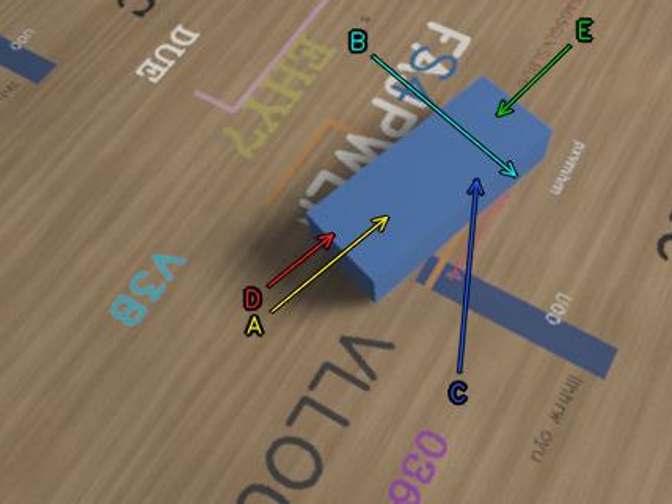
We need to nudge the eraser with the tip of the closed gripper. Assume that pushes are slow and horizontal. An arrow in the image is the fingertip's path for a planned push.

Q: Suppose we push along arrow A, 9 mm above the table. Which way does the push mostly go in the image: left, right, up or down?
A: right

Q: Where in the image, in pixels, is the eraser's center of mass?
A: (431, 184)

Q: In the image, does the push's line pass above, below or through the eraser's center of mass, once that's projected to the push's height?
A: Through it

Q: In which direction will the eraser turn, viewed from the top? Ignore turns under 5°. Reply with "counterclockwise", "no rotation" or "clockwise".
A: no rotation
